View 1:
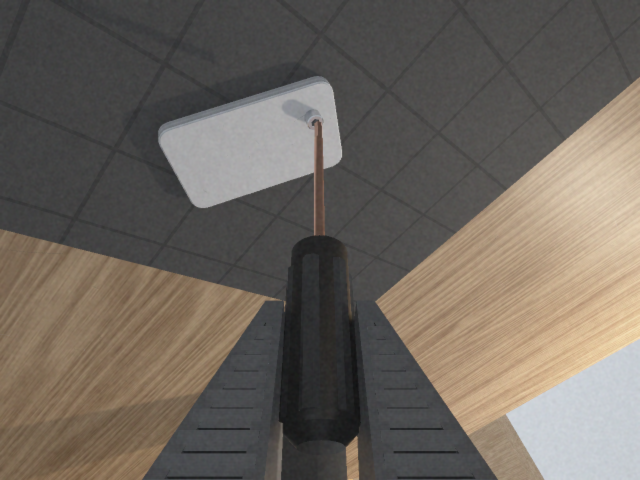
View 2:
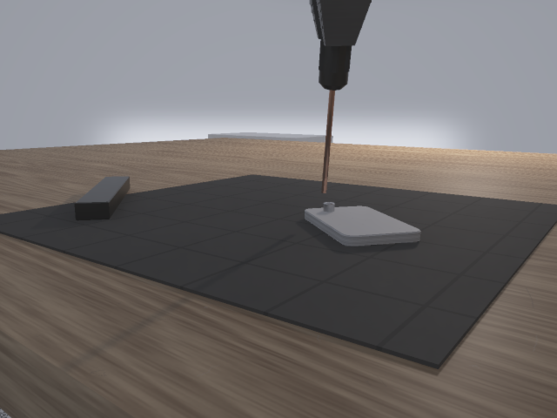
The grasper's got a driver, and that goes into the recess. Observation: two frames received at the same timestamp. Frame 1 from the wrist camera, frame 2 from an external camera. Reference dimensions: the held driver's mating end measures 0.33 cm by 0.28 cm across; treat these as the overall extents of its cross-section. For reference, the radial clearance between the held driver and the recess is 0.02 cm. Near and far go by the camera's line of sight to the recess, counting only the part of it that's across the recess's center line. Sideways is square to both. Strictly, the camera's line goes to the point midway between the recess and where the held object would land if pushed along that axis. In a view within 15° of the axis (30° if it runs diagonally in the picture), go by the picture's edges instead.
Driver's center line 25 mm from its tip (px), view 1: (318, 164)
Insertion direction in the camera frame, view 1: [-0.29, -0.71, 0.65]
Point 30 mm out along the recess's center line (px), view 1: (339, 166)
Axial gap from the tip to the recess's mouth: 6.6 mm
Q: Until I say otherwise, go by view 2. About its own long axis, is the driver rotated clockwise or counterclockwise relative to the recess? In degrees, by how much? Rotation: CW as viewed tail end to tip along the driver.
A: Hard to tell from this view: somewhere between 23.0 degrees clockwise and 10.0 degrees counterclockwise. I'd look again from closer, or from another side.
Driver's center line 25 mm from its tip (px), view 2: (327, 153)
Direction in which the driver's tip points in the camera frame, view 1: [-0.01, -0.74, 0.67]
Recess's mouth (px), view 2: (329, 202)
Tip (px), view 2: (323, 192)
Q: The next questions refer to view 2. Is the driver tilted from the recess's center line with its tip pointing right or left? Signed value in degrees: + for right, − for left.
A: -3.3
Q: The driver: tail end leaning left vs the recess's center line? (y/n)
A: No
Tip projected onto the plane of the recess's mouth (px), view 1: (313, 115)
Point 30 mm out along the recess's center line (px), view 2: (330, 153)
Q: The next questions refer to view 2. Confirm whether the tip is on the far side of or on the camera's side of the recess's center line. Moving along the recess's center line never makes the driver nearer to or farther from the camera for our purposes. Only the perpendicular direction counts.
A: Camera's side
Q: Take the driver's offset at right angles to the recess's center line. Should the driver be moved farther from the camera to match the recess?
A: Yes
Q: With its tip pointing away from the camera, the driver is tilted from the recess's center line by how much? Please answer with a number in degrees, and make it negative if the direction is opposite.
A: 16.3
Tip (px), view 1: (318, 124)
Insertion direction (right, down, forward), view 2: [0.00, 0.98, 0.19]
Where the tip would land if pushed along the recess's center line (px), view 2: (323, 203)
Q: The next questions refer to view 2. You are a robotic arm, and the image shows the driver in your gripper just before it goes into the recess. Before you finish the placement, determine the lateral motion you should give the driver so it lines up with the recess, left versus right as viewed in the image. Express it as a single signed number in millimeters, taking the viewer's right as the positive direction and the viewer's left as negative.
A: +3.3 mm
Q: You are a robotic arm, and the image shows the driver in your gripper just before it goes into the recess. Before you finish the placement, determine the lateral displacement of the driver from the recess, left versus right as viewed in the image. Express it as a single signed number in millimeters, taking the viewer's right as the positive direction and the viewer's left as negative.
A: -3.3 mm
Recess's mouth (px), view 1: (315, 123)
